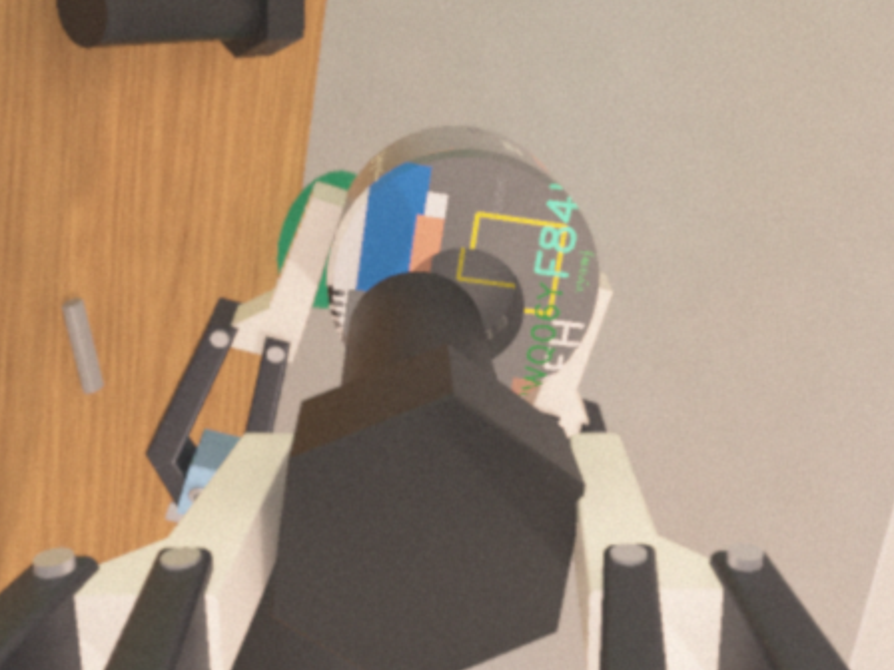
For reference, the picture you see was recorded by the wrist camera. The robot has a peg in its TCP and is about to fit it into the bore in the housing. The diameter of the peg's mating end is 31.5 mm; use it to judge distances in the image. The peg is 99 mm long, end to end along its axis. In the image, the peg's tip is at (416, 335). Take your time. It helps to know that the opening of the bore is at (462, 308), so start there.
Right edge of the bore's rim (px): (524, 300)
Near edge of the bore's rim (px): (454, 248)
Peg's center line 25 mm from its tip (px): (418, 373)
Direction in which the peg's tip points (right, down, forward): [-0.17, -0.27, 0.95]

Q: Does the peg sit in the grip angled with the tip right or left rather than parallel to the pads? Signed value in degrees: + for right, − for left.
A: -5.9
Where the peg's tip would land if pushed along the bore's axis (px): (415, 311)
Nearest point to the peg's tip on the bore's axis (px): (467, 332)
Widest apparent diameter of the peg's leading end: 136 px
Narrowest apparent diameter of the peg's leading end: 126 px
